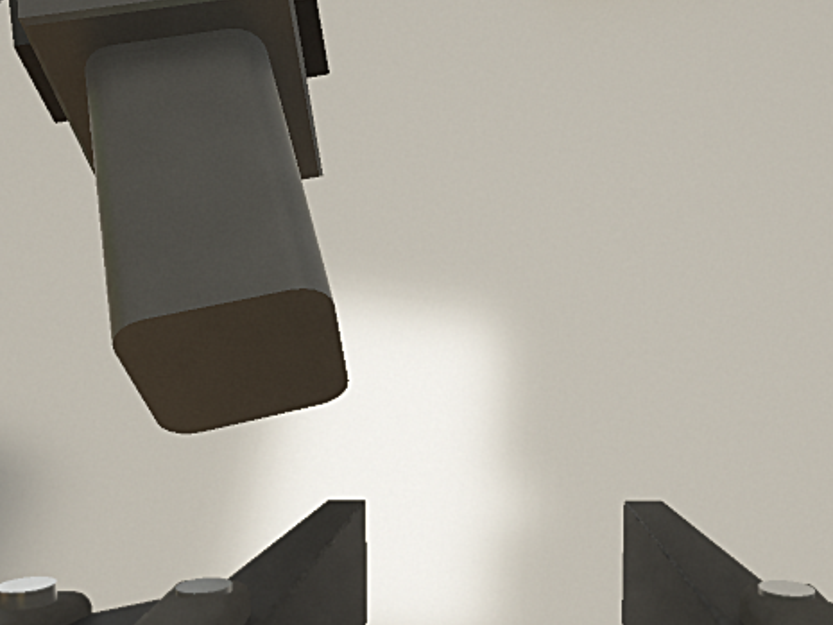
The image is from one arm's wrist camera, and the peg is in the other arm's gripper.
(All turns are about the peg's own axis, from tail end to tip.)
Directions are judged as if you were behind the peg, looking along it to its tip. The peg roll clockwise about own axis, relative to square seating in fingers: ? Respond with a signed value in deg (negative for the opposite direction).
-2
